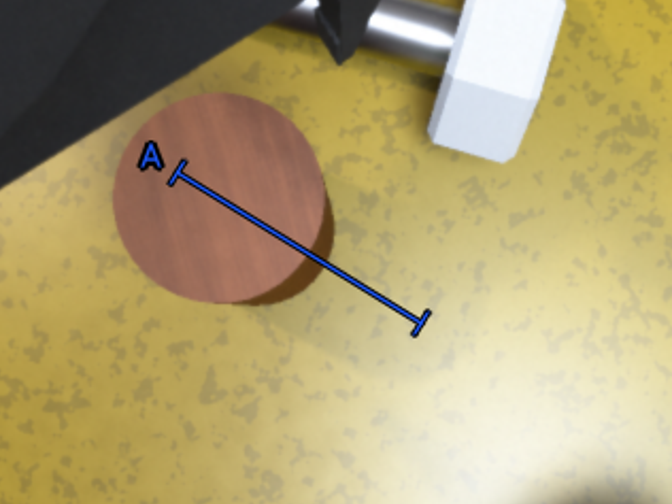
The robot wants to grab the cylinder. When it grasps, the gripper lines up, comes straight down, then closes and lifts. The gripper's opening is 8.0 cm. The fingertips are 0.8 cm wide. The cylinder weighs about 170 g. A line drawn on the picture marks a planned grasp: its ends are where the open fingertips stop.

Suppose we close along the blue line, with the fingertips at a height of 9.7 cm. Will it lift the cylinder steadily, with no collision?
No
